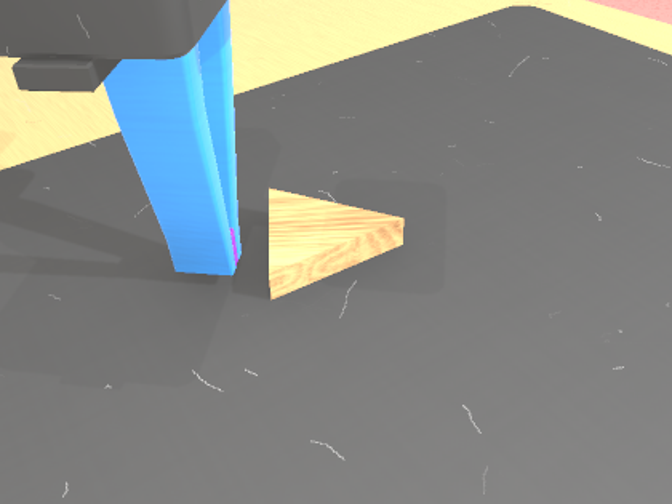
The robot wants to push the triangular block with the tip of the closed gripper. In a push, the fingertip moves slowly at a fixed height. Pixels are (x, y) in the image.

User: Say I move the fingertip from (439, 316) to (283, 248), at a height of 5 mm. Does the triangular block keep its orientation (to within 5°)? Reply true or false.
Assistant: false
